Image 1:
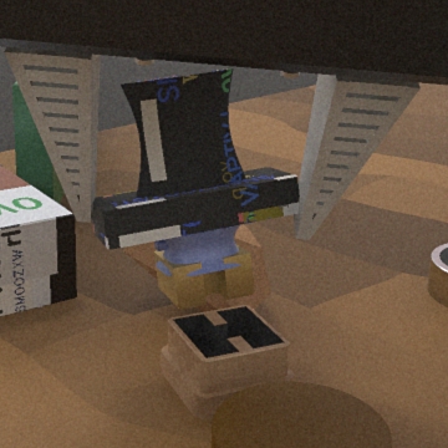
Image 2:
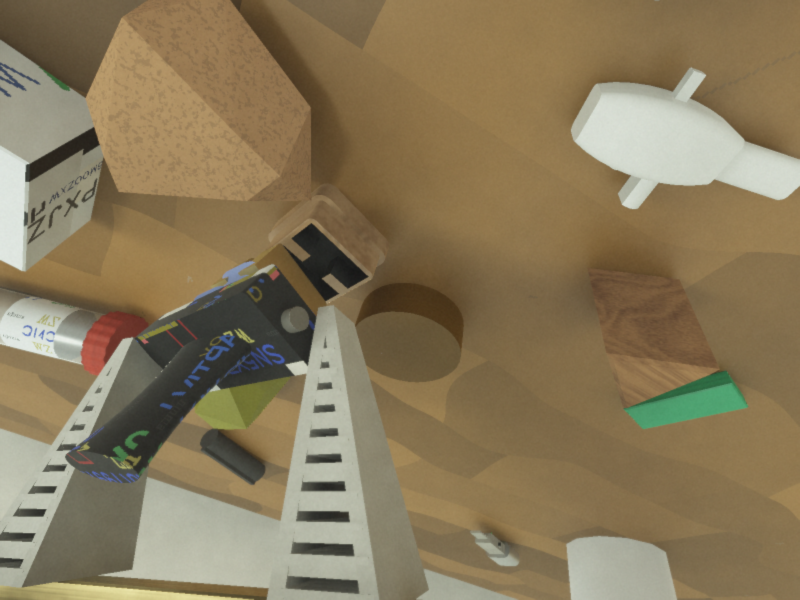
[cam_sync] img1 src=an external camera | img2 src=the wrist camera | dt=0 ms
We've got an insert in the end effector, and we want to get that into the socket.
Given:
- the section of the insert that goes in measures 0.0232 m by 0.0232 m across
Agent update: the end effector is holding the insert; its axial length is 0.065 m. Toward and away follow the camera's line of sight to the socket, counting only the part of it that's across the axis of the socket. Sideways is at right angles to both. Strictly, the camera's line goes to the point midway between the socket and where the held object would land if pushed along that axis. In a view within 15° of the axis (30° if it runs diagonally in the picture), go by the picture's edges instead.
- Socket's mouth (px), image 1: (227, 330)
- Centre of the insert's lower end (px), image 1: (205, 292)
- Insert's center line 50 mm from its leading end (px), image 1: (184, 128)
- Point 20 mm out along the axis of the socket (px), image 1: (229, 269)
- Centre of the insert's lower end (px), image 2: (282, 283)
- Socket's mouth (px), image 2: (316, 267)
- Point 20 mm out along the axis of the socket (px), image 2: (295, 310)
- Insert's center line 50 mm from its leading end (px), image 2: (158, 407)
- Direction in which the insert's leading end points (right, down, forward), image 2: [0.35, -0.61, 0.71]
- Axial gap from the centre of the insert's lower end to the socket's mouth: 10.8 mm
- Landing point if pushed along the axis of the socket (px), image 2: (294, 261)
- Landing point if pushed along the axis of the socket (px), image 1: (204, 324)
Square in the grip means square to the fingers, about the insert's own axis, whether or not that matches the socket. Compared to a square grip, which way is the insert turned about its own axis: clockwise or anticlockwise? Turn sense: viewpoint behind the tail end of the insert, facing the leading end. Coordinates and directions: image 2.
Anticlockwise
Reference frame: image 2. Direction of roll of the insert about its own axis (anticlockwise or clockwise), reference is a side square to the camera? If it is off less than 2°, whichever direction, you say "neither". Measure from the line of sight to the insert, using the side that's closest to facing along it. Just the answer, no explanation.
Clockwise
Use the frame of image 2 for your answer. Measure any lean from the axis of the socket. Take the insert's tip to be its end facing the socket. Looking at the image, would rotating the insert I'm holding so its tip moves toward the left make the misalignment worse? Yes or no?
No
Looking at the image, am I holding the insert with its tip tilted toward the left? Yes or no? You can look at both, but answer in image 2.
No
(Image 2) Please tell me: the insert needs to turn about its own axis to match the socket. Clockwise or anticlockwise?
Anticlockwise
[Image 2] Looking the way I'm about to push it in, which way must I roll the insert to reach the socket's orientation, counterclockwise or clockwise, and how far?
Counterclockwise, 6.5°.
